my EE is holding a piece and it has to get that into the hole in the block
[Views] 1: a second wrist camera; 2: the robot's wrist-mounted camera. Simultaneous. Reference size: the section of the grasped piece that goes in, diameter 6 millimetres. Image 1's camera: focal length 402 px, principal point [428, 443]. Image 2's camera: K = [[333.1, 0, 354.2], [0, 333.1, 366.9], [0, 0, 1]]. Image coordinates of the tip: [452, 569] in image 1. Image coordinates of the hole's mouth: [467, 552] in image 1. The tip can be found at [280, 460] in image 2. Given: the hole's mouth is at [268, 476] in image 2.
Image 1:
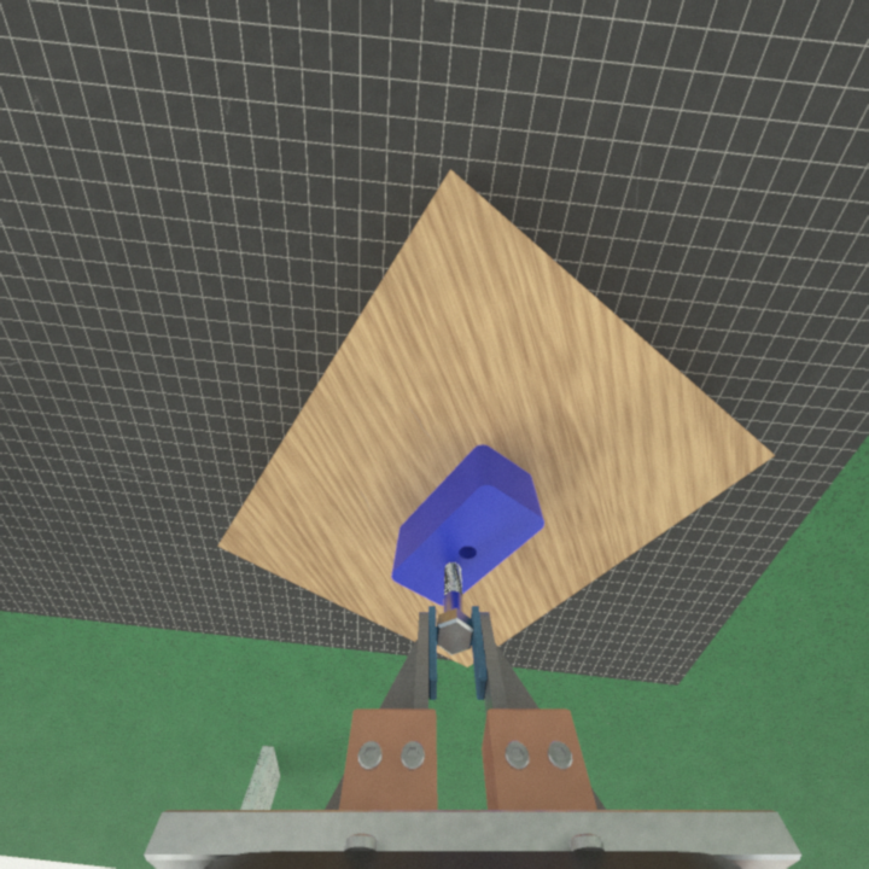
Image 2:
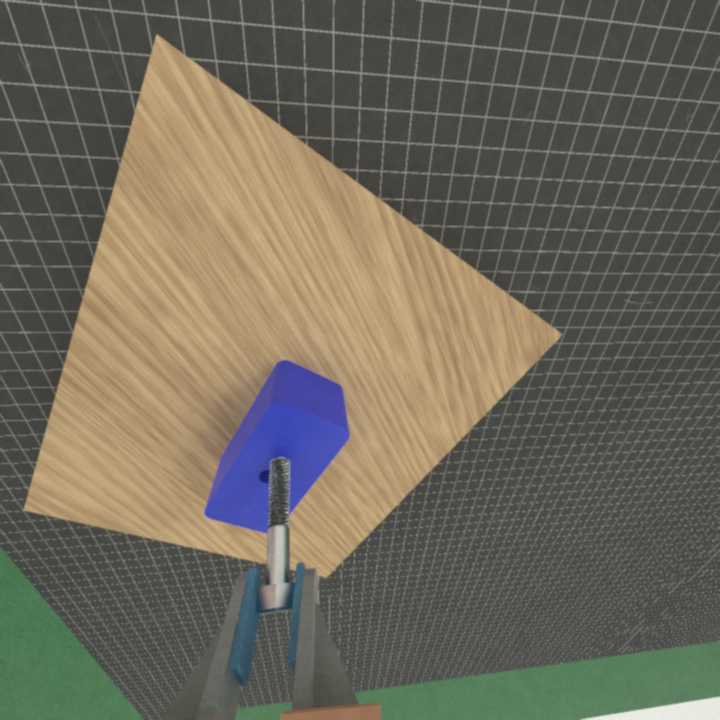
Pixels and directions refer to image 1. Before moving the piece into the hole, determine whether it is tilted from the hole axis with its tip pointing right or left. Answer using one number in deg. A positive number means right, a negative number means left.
-1

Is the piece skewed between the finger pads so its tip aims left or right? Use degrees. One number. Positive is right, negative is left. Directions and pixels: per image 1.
+3

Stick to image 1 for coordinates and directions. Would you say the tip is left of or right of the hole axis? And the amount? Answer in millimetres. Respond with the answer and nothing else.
5 mm left

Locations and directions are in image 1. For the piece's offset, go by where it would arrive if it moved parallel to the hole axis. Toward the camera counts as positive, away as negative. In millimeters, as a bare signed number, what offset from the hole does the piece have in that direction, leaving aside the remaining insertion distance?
-7

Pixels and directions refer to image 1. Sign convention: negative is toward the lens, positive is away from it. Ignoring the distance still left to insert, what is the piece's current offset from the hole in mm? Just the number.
7

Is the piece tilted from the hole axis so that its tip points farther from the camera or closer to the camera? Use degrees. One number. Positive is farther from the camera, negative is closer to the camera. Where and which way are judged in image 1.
+22

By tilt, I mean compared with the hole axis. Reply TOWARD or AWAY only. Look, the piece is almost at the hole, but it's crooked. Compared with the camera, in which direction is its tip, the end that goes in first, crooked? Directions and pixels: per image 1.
AWAY
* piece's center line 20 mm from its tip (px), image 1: [453, 601]
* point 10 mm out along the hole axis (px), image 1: [468, 575]
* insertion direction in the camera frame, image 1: [0.06, -0.51, 0.86]
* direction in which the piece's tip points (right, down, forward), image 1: [0.05, -0.16, 0.99]
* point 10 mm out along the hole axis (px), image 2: [264, 503]
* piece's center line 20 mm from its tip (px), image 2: [278, 531]
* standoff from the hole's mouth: 1 mm
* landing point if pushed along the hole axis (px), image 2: [280, 458]
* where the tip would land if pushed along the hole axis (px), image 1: [452, 567]

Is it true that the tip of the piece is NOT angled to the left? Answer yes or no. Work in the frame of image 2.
no

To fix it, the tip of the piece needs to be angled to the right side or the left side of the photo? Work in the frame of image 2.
It needs to be angled to the right side.
